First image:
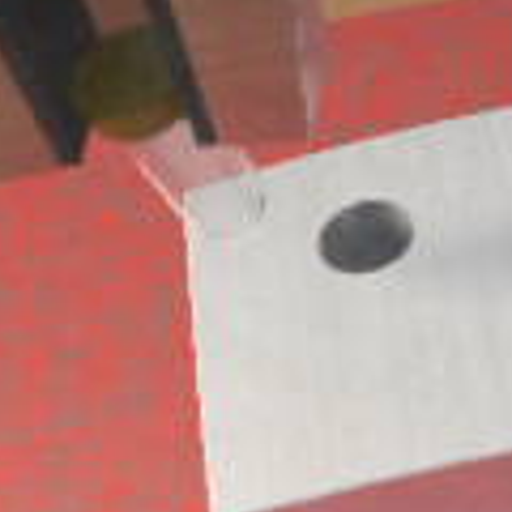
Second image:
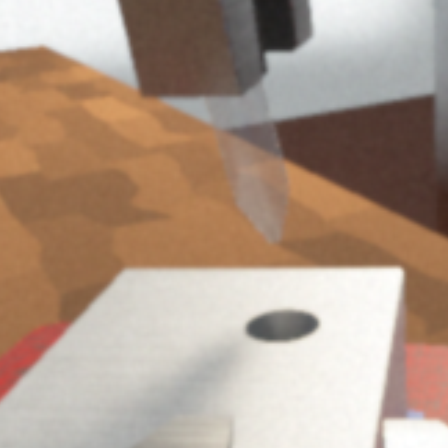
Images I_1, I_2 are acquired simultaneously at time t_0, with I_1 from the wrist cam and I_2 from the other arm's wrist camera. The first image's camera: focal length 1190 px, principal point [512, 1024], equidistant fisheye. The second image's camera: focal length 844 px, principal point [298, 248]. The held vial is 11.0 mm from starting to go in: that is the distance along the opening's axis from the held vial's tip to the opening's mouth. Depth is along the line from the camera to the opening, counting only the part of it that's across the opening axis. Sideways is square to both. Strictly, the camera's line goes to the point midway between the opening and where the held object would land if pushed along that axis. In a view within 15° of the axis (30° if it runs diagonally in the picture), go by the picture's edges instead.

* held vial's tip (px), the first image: [248, 234]
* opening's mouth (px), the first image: [365, 236]
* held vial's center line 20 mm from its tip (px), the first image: [196, 163]
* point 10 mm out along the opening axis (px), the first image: [347, 193]
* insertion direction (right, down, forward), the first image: [0.13, 0.00, 0.99]
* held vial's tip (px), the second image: [275, 240]
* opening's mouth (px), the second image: [282, 325]
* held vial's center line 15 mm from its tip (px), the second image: [253, 164]
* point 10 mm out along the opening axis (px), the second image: [278, 273]
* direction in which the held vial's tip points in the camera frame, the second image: [0.25, 0.92, 0.31]
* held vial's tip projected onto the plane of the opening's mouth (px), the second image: [280, 293]
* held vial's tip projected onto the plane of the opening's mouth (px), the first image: [273, 278]

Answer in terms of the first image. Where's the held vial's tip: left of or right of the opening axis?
left

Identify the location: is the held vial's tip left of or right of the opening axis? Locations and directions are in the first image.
left

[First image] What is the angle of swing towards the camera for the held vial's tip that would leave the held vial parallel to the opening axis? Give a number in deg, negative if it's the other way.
10

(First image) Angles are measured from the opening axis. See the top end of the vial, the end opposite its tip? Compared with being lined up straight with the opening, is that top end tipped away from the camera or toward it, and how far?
Toward the camera, 10 degrees.
